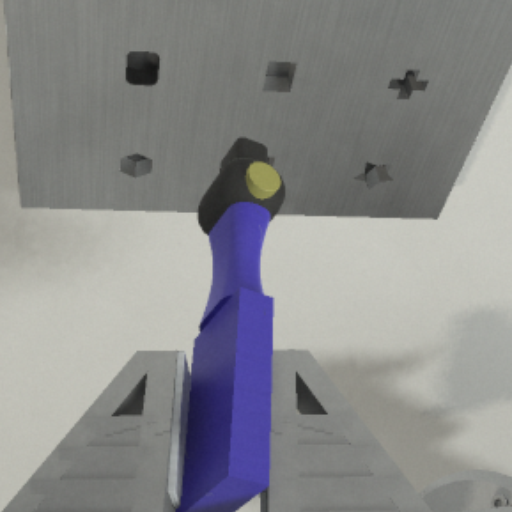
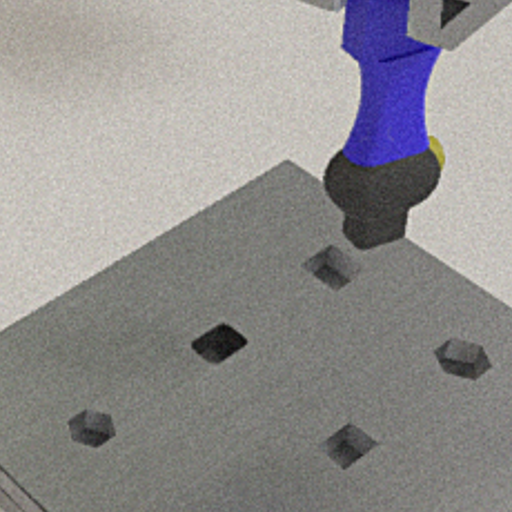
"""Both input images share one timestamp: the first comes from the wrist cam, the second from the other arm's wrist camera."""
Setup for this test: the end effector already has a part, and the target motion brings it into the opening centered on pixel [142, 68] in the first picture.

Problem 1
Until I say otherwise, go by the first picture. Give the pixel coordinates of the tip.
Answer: (243, 155)
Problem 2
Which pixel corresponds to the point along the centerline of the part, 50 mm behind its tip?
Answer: (222, 471)
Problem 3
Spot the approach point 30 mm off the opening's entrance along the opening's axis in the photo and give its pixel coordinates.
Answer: (137, 183)
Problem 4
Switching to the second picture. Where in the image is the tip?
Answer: (373, 234)
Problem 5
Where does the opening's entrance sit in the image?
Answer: (219, 343)
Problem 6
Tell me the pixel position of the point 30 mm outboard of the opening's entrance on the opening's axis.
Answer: (243, 205)
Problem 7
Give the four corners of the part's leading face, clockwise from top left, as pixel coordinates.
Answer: (338, 231), (386, 216), (408, 237), (359, 252)
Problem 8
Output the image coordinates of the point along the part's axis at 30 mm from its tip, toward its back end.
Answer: (400, 45)
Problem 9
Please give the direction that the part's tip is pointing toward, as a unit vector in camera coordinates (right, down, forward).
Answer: [0.09, 0.72, 0.69]
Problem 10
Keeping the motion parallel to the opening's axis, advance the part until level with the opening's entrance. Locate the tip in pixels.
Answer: (333, 376)
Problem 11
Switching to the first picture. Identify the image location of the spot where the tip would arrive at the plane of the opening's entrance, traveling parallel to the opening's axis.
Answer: (232, 38)
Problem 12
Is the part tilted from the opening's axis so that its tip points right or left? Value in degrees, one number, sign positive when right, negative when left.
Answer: 6.9
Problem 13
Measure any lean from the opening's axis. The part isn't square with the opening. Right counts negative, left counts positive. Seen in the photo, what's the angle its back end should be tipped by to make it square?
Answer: -6.9°
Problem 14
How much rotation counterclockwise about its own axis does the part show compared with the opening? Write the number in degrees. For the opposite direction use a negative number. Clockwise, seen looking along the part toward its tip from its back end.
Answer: -18.7
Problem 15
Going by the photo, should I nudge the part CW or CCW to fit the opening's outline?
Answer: Nudge it 18.7° CCW.
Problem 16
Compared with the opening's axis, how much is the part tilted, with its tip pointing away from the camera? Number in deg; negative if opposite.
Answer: 0.7
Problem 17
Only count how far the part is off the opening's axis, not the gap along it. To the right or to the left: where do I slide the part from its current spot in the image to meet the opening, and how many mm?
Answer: To the left, 18 mm
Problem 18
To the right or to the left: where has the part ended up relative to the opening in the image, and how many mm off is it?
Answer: To the right, 18 mm
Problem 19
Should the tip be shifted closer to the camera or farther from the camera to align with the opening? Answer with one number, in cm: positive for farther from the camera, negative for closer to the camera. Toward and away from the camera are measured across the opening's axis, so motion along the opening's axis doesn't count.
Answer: 0.7
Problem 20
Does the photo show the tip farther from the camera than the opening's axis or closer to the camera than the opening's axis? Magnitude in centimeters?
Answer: closer, 0.7 cm
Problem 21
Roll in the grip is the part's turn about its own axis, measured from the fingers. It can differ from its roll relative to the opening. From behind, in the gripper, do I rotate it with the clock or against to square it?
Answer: against
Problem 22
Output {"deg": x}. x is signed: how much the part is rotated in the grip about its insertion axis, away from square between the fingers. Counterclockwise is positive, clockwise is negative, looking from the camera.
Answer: {"deg": -28.1}
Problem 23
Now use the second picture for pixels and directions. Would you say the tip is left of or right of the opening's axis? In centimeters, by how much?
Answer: right, 1.9 cm
